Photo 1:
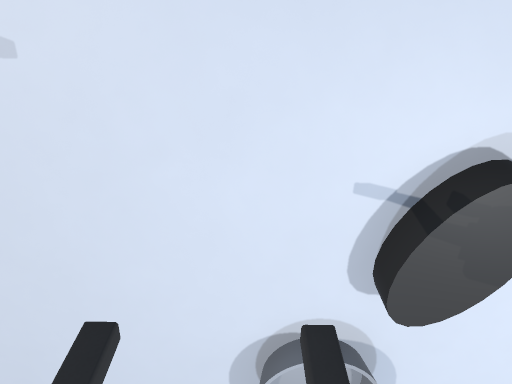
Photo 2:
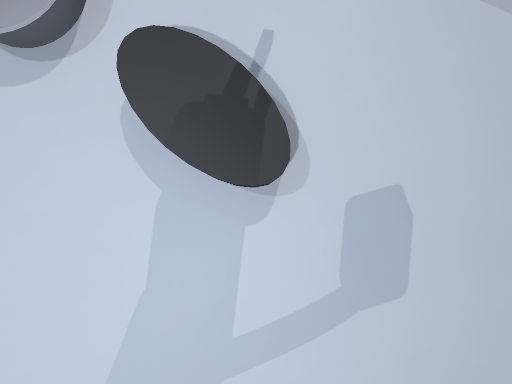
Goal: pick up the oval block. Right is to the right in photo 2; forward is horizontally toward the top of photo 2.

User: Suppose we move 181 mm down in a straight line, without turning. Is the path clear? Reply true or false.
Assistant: false
